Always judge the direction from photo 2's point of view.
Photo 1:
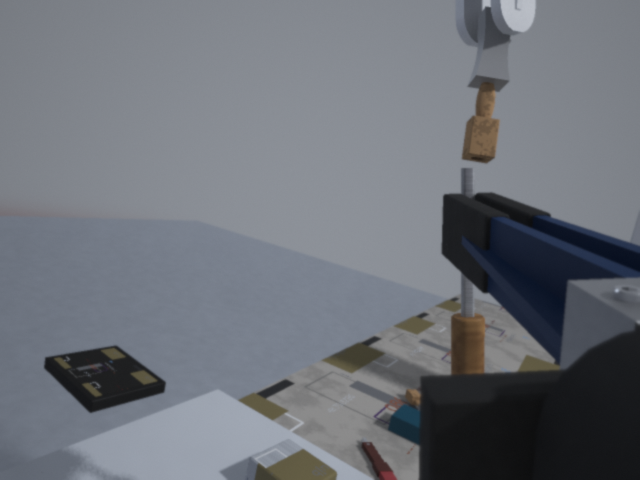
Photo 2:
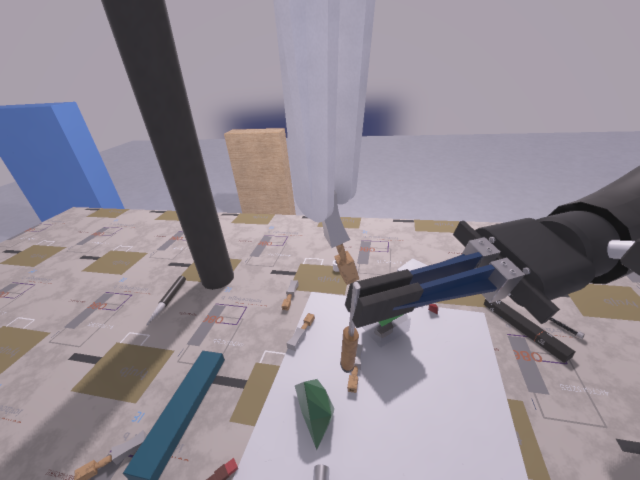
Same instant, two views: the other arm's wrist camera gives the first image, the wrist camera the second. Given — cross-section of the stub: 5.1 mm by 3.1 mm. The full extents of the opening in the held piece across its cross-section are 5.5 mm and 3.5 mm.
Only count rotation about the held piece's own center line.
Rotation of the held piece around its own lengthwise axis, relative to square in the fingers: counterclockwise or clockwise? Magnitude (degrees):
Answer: 31° clockwise
